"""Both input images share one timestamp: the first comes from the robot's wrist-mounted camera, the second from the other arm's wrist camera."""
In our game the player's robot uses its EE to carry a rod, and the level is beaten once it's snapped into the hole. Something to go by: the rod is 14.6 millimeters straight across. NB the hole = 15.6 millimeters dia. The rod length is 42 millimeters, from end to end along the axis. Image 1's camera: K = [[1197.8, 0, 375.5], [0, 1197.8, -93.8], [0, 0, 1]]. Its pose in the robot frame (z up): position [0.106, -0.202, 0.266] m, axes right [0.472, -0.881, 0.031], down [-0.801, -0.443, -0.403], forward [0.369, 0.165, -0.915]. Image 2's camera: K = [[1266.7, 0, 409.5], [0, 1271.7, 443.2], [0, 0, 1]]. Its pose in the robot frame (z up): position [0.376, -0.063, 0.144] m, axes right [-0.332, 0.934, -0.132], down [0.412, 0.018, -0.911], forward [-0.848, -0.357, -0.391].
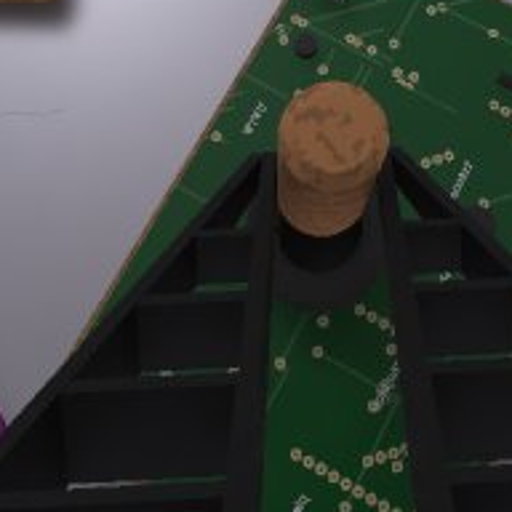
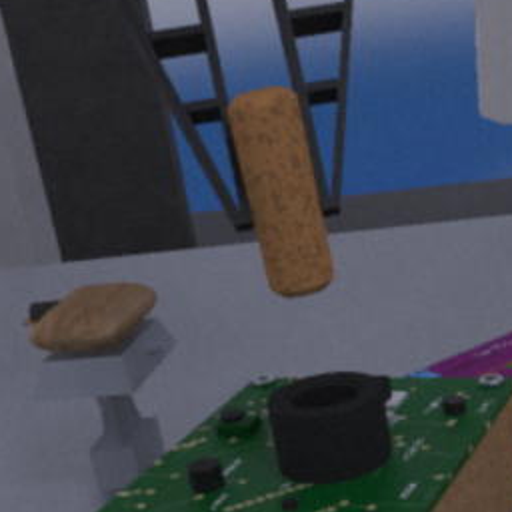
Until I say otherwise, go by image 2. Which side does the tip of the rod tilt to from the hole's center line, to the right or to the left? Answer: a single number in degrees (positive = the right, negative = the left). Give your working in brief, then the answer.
Tip at (304, 289)
30 mm back along its center line: (273, 152)
If it were straight, that would be at (280, 150)
The difference has a component of 7.3 px to the left
At about 4.81 px/mm, that's 7.3 / 4.81 = 1.5 mm
Its back end leans asin(1.5 / 30) = 3° that way, so its tip points to the right
Answer: 3

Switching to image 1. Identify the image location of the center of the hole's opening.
(319, 227)

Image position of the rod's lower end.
(321, 191)

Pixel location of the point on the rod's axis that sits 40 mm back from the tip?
(333, 136)

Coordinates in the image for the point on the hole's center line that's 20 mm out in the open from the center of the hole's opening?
(318, 207)

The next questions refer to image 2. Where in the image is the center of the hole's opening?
(324, 392)

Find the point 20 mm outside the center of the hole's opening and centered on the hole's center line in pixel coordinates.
(309, 307)

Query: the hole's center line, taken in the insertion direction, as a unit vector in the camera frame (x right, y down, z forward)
[0.13, 0.91, 0.39]

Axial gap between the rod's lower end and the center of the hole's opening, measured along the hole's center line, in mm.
24.8 mm

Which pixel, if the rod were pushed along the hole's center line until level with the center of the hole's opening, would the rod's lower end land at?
(322, 395)

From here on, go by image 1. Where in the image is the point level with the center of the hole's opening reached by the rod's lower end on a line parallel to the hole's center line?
(323, 217)

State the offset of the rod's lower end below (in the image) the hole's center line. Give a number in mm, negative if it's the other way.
-1.7

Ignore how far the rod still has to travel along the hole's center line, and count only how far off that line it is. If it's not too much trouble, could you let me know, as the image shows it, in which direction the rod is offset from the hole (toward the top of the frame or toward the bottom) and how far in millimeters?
Toward the top of the frame, 1.7 mm
